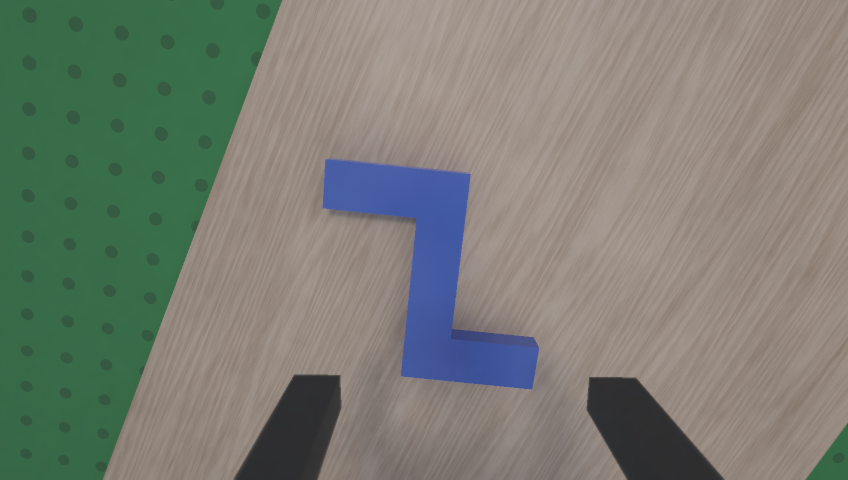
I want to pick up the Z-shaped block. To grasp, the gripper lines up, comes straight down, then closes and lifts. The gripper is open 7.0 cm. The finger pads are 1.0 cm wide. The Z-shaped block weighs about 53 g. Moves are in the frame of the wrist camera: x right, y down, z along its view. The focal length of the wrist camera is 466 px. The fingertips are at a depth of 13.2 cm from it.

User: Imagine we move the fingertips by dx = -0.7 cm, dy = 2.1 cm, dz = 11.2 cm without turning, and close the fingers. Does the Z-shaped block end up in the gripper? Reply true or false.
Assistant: false

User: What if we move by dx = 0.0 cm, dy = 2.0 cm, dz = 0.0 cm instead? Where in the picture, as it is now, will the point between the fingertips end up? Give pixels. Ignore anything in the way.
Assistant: [463, 463]

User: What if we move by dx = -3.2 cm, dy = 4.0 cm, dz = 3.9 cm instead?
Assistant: [368, 466]

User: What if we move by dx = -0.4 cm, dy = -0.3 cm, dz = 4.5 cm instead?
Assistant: [444, 344]

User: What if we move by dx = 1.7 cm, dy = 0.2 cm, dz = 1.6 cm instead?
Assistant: [511, 382]
